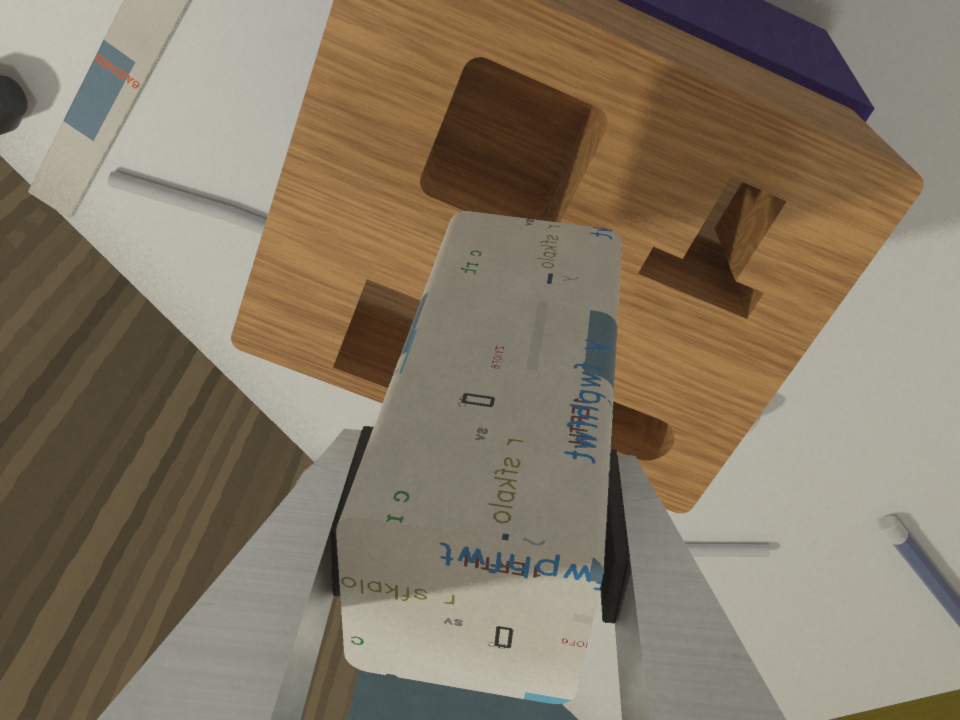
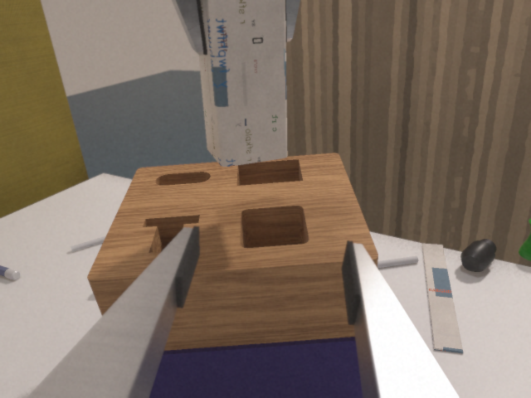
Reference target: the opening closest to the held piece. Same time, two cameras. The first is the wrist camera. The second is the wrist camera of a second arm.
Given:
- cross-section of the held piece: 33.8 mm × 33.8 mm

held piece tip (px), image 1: [528, 292]
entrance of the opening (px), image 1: [511, 153]
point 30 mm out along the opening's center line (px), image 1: [506, 202]
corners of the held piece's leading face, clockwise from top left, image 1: [450, 208], [625, 231], [600, 368], [444, 347]
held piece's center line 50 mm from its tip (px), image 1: [494, 464]
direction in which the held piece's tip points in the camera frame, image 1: [0.15, -0.61, 0.78]
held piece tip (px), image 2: [245, 152]
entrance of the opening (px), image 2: [273, 225]
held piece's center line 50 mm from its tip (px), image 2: [240, 48]
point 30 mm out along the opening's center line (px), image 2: [269, 176]
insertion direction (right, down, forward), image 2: [0.07, 0.85, 0.53]
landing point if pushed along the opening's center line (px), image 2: [252, 212]
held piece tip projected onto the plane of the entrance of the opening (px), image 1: [531, 221]
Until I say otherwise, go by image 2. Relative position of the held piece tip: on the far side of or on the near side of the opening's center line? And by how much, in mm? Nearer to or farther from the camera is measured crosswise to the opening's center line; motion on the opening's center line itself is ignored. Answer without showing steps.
far side, 14 mm
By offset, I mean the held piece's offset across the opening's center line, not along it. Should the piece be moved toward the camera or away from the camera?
toward the camera
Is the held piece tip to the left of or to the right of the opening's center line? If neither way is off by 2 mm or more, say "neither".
left
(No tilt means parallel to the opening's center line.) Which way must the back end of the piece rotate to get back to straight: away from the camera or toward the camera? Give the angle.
Toward the camera, 8°
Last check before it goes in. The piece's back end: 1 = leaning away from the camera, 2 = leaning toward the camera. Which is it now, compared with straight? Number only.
1
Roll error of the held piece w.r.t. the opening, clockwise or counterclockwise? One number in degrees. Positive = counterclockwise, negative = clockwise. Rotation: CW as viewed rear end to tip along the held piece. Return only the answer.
18
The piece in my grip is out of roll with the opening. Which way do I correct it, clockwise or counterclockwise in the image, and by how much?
Clockwise, by 18°.
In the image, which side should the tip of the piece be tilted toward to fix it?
Right
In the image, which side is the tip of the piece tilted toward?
Left
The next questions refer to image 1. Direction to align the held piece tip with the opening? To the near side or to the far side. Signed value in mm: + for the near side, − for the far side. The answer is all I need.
16
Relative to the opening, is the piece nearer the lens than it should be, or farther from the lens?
Farther
